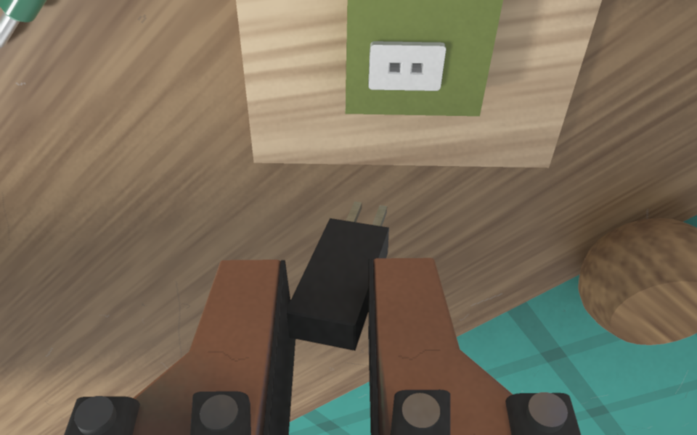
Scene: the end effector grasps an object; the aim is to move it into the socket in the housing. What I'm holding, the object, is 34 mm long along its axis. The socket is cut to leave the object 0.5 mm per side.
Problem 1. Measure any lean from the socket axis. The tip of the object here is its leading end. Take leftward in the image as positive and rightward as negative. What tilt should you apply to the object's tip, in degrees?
14°
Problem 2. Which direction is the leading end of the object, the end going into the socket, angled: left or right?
right
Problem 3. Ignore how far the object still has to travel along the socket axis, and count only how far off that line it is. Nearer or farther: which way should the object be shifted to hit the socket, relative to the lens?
Nearer
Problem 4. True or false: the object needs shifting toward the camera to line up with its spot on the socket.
True
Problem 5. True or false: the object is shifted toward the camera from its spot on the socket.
False
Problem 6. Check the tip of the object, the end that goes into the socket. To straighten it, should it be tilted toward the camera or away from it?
Toward the camera
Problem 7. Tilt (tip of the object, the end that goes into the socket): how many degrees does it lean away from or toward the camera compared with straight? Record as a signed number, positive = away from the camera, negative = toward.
10°
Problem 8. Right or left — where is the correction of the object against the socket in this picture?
Right
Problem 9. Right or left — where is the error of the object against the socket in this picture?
Left
